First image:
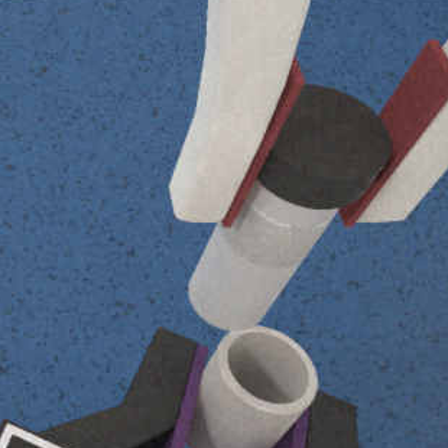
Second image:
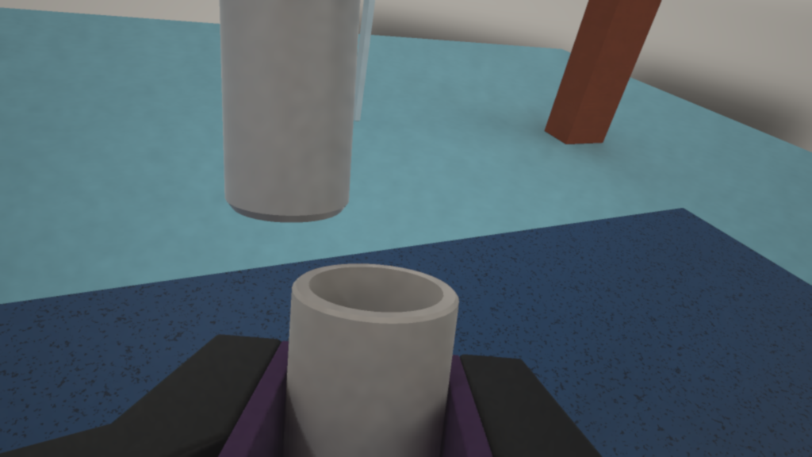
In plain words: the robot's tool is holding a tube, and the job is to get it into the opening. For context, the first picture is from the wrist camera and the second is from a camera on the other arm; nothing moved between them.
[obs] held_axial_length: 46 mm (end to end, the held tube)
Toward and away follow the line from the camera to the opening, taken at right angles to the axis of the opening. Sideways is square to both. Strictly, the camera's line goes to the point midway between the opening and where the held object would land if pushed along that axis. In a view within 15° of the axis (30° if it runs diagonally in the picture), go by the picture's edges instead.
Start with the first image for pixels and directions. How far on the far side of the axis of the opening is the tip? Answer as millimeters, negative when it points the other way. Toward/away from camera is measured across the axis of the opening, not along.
2.7
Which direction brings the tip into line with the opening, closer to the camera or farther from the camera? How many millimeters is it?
closer, 2.7 mm
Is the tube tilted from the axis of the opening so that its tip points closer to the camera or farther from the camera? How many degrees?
farther, 7.0°
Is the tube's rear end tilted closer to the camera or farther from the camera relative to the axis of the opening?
closer
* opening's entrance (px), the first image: [267, 366]
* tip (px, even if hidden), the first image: [225, 298]
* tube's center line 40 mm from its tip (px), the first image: [306, 160]
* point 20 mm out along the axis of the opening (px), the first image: [312, 304]
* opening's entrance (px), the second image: [376, 286]
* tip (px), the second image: [288, 205]
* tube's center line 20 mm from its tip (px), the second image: [291, 18]
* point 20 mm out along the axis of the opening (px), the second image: [393, 96]
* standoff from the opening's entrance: 7.0 mm
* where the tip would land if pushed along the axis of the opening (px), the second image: [285, 263]
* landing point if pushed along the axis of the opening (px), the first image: [213, 319]
